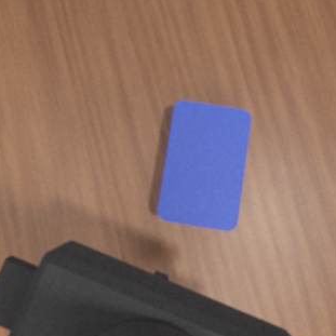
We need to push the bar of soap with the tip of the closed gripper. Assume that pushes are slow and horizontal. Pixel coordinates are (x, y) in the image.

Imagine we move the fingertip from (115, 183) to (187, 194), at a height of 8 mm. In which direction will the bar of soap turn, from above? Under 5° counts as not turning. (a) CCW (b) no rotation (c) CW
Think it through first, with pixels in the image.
In the image, it goes mostly right.
The center of mass is at (203, 165).
The push's line passes below the center of mass.
Pushing right, below the center of mass, turns it counterclockwise.
Answer: a
